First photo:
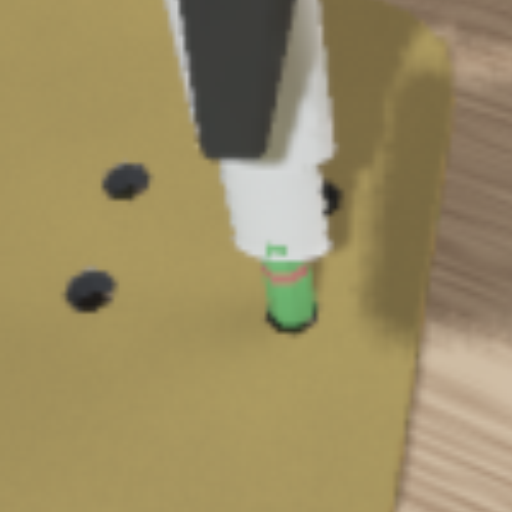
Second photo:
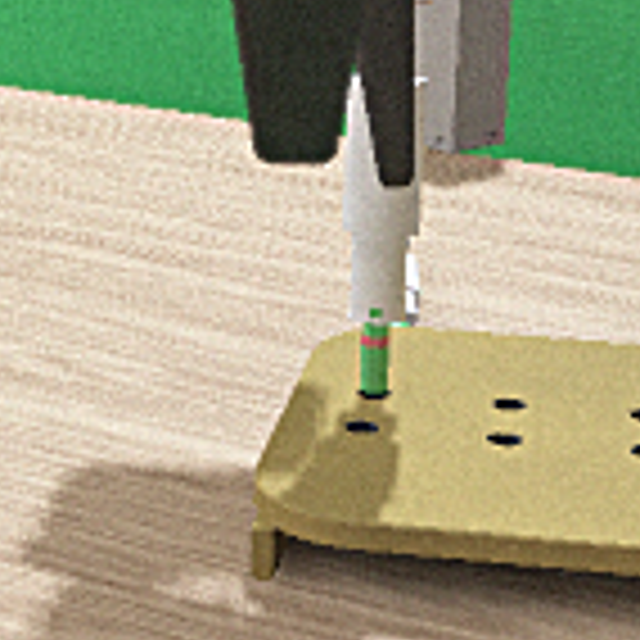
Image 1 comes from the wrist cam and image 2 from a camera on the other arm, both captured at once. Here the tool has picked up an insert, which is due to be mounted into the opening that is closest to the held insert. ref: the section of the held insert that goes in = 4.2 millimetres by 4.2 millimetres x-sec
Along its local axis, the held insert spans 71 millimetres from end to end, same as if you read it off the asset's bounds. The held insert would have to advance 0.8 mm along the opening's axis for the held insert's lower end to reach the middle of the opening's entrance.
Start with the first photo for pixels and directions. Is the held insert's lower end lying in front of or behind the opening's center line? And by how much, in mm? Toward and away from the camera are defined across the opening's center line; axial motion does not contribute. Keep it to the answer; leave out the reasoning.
0.1 mm in front

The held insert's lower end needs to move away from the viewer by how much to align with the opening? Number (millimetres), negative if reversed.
0.1

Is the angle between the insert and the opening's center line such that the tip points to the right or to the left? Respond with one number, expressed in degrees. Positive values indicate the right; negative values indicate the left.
0.3
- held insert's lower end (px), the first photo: (292, 307)
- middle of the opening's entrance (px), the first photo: (292, 312)
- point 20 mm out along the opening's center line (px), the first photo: (272, 186)
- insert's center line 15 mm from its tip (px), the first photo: (277, 216)
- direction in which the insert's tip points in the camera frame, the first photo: [0.08, 0.63, 0.78]
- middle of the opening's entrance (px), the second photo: (374, 393)
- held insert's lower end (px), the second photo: (373, 388)
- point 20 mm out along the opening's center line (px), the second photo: (379, 268)
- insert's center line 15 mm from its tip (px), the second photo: (377, 295)
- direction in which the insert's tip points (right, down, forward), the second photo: [-0.05, 0.98, 0.22]
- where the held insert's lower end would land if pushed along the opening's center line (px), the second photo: (373, 393)
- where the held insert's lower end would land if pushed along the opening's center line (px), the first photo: (293, 312)
